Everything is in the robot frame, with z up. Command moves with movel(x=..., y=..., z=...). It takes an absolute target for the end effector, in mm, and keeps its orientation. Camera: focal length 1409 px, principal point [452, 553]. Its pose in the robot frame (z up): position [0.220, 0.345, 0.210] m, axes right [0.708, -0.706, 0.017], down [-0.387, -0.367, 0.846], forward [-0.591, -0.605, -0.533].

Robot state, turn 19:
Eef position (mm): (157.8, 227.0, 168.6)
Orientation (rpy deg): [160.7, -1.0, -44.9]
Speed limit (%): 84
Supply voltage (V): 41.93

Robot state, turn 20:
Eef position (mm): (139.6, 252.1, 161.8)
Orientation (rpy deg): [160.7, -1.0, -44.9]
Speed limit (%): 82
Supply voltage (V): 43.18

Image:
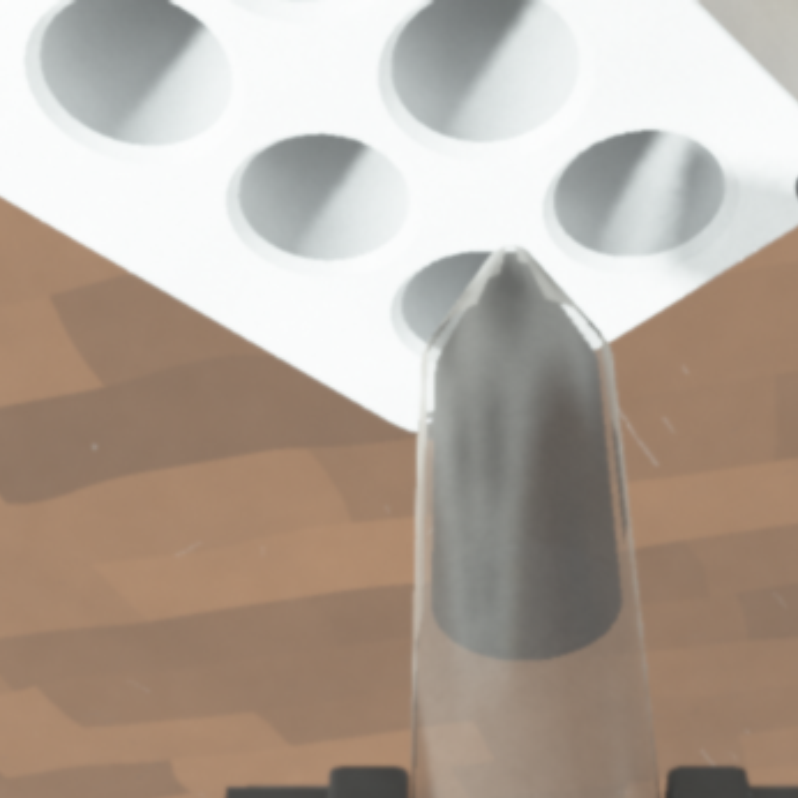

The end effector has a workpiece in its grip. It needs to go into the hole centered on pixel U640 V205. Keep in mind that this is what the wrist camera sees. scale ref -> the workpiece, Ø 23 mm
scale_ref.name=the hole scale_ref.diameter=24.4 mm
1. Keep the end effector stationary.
movel(x=139.6, y=252.1, z=161.8)
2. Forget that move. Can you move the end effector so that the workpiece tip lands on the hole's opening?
movel(x=146.5, y=231.7, z=142.0)
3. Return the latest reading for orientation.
[160.7, -1.0, -44.9]
